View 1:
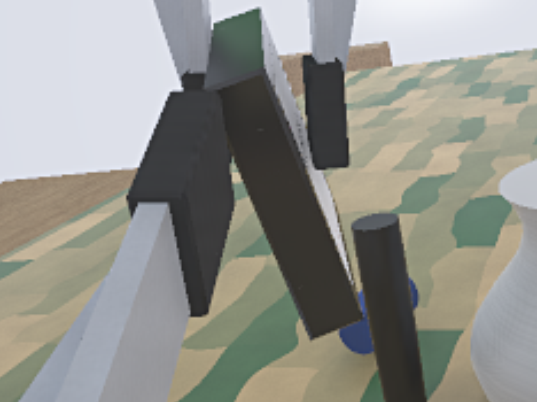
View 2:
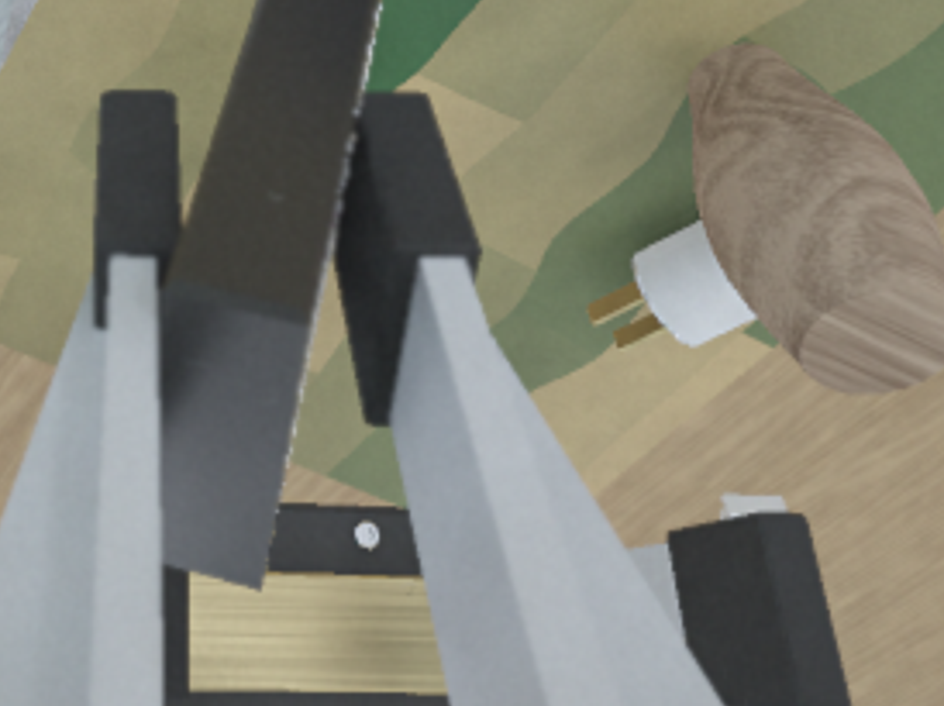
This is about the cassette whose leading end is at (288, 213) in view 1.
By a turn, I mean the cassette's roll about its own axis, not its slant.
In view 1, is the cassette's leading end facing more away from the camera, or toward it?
Toward
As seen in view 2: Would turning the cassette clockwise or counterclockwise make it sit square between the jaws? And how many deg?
Counterclockwise, 16.1°
